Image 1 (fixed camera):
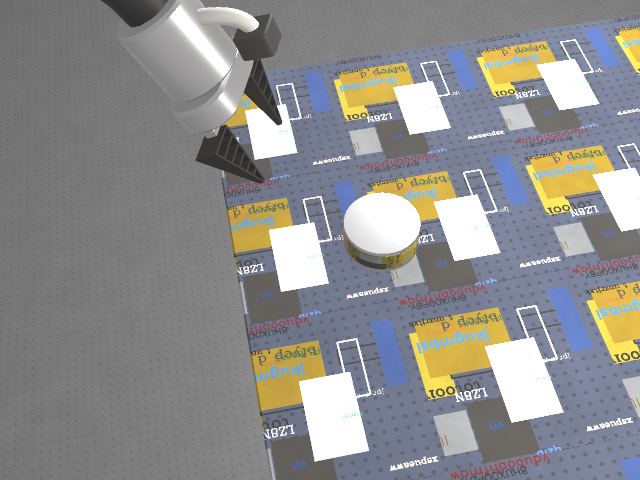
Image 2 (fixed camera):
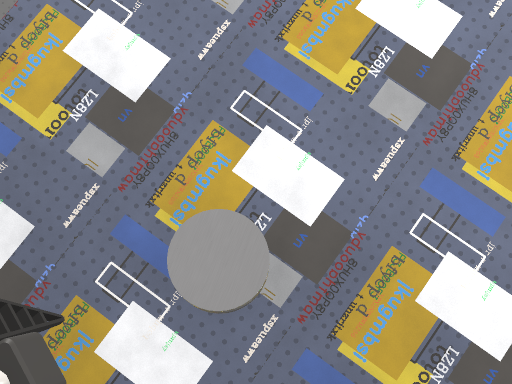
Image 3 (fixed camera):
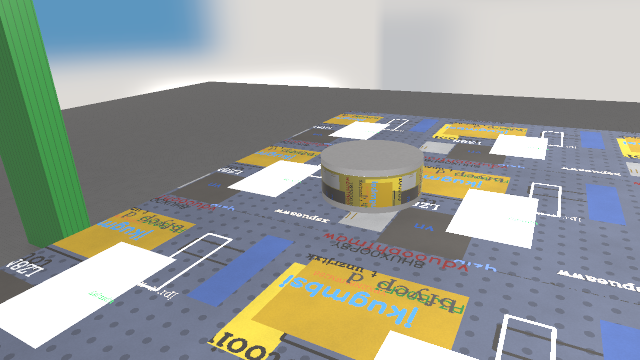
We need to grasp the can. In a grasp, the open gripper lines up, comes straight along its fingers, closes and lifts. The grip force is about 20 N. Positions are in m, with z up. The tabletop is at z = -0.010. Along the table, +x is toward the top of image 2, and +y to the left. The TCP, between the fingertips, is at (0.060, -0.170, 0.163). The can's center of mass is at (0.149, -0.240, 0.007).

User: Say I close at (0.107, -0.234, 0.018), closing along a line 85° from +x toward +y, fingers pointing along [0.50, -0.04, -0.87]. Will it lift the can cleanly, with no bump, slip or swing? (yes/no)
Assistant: no
